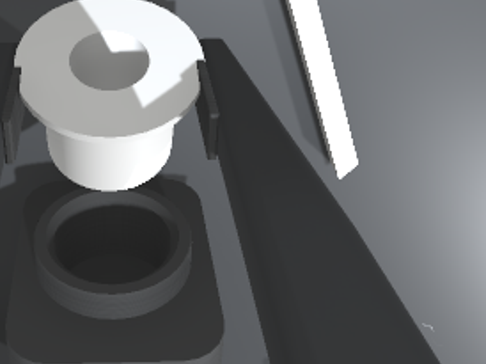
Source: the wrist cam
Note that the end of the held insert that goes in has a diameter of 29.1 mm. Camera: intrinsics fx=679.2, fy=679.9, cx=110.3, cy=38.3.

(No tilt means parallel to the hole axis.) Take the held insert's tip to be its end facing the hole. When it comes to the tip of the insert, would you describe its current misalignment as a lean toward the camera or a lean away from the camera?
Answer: Away
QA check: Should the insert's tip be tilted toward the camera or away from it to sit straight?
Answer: The tip should be tilted 18.9° toward the camera.
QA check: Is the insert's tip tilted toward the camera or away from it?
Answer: The tip is tilted 18.9° away from the camera.
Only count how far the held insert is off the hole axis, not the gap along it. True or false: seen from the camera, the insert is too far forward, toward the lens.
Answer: True
